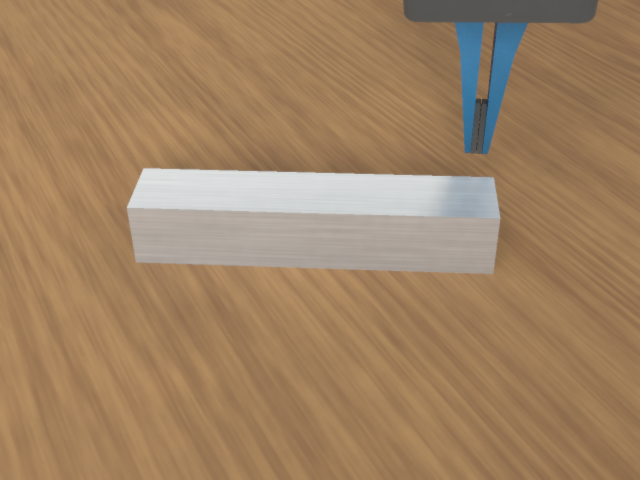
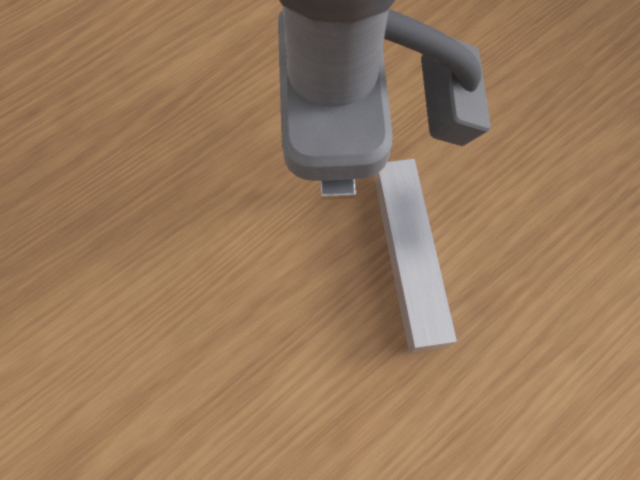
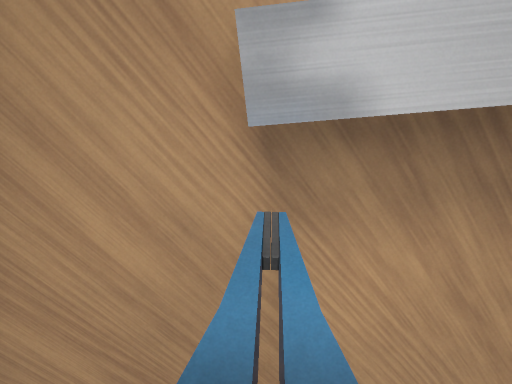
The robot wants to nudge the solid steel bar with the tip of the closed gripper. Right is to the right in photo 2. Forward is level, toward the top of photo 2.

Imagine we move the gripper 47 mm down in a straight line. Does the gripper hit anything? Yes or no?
Yes
